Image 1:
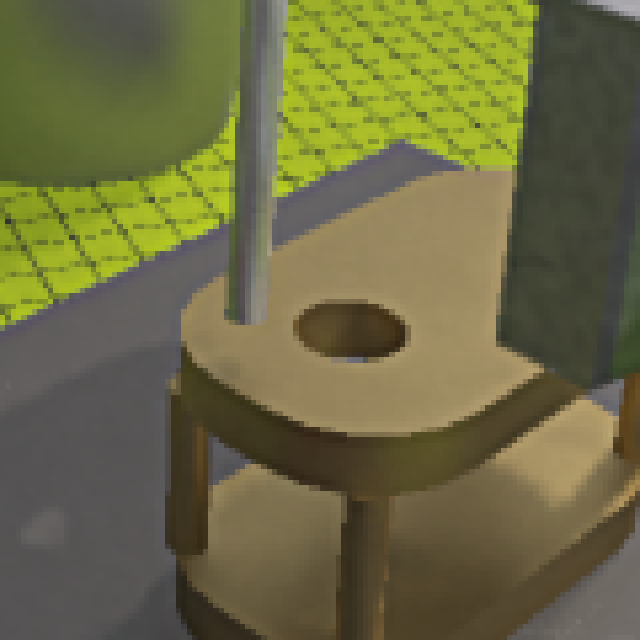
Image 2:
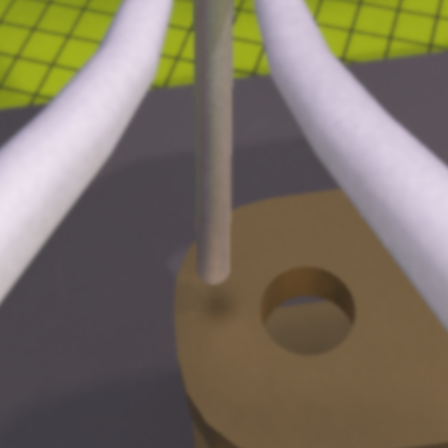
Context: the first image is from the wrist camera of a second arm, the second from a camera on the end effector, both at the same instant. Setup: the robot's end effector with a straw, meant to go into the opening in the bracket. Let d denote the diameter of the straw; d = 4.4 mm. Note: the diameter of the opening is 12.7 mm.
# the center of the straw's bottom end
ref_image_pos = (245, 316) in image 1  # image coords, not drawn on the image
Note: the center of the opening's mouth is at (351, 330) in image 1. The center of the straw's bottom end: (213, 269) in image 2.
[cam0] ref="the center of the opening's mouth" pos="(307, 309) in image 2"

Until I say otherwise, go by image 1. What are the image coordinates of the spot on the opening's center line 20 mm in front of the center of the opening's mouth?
(363, 167)

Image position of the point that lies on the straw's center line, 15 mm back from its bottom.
(253, 185)

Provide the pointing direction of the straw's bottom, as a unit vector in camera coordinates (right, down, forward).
[-0.04, 0.91, 0.42]

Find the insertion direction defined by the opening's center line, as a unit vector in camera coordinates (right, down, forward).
[-0.02, 0.87, 0.50]

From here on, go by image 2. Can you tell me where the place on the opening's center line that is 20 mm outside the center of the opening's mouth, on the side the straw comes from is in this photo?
(304, 222)

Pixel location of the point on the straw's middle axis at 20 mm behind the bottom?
(213, 171)

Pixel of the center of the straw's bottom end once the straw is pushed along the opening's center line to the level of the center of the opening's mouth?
(215, 288)

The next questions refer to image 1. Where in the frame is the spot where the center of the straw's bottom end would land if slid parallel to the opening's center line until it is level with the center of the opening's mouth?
(244, 352)

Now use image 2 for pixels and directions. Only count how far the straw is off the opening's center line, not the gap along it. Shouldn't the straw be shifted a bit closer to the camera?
Yes

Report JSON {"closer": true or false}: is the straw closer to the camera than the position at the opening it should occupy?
{"closer": false}

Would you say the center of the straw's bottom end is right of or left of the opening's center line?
left

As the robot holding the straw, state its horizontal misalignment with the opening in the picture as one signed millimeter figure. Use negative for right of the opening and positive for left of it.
+12 mm

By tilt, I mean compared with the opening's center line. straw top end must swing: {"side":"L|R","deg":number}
{"side":"L","deg":4}

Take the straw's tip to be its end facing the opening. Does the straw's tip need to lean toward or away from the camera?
It needs to lean away from the camera.

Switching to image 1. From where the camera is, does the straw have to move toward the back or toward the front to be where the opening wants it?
back

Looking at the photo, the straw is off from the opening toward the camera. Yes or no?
Yes

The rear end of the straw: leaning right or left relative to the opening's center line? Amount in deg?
1° right
